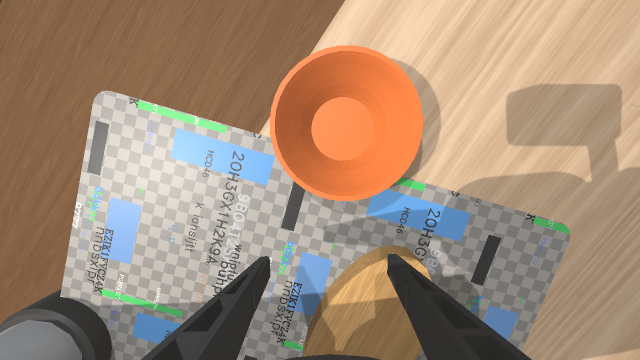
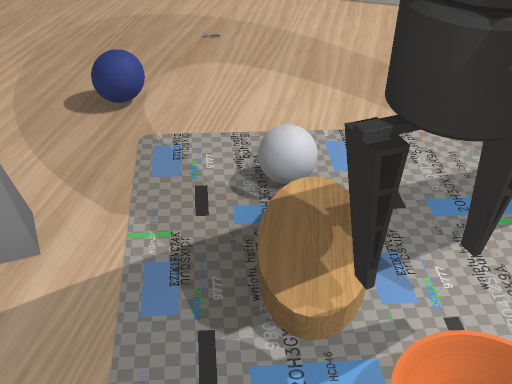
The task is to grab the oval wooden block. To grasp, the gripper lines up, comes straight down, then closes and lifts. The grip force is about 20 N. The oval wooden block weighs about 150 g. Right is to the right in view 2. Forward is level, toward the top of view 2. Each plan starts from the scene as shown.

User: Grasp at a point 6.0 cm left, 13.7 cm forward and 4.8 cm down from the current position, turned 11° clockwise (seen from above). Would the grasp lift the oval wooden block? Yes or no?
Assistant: No

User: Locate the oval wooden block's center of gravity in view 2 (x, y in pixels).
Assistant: (313, 248)

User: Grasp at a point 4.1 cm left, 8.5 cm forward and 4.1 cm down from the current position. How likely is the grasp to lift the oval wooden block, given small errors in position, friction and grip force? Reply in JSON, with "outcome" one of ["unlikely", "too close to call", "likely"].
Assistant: {"outcome": "unlikely"}
